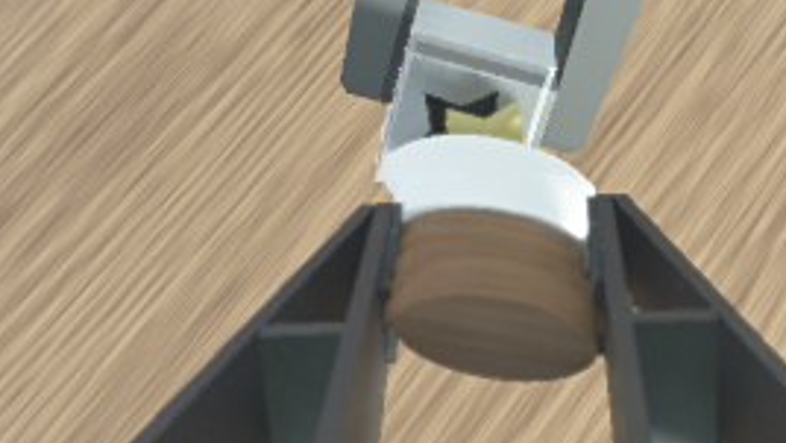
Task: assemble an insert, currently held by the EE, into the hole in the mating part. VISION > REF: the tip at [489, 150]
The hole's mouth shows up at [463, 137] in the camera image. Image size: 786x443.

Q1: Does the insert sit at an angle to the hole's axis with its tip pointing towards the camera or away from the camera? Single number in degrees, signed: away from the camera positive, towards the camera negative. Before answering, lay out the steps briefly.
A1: Tip at [489, 150]
50 mm back along its center line: [493, 273]
If it were straight, that would be at [481, 356]
The difference has a component of 79.0 px towards the camera
At about 8.73 px/mm, that's 79.0 / 8.73 = 9.0 mm
Its back end leans asin(9.0 / 50) = 10° that way, so its tip points away from the camera
=> +10
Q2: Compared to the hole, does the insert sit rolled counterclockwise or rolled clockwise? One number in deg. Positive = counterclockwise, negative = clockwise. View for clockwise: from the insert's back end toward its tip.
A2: +6
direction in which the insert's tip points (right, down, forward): [-0.02, -0.20, 0.98]
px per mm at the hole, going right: 7.5
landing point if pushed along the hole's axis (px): [490, 145]
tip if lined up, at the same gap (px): [462, 142]
